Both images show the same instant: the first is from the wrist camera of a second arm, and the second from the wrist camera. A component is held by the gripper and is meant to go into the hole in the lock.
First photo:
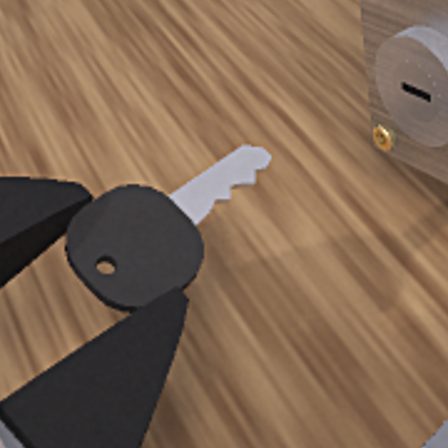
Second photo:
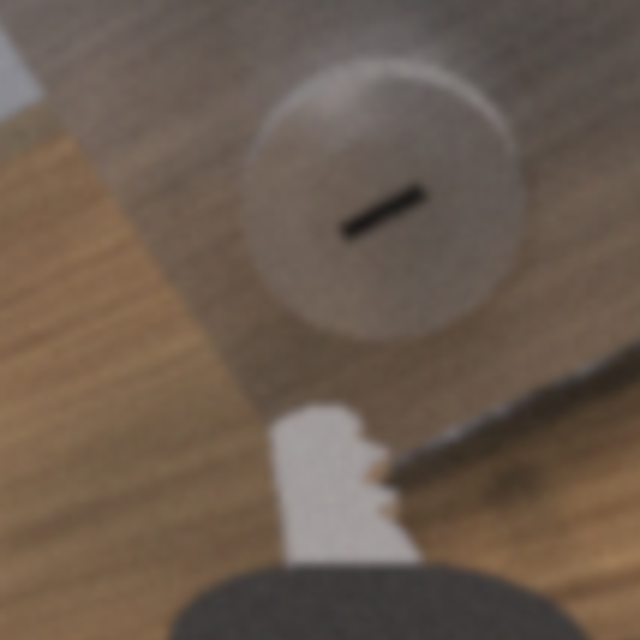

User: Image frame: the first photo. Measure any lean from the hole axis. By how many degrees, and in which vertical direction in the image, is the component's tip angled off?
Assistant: 5° up
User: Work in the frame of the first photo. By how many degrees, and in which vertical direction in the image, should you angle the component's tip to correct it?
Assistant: 5° down
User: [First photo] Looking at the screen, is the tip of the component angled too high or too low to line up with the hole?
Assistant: Too high
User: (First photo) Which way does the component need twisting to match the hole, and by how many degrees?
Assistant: Counterclockwise, 32°
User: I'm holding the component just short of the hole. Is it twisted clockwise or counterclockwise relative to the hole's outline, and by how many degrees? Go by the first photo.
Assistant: Clockwise, 32 degrees.
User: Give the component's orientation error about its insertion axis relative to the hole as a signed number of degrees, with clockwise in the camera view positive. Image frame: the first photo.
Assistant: 32°
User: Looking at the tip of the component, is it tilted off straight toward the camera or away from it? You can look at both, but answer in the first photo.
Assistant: Away
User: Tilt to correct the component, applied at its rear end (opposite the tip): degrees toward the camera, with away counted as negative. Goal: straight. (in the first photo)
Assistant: -4°
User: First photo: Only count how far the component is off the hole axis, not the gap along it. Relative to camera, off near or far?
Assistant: Far
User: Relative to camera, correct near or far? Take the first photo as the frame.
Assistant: Near
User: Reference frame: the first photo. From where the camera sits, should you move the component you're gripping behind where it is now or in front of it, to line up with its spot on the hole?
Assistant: In front
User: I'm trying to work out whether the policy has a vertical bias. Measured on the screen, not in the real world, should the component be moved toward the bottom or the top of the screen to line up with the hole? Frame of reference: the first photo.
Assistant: Bottom
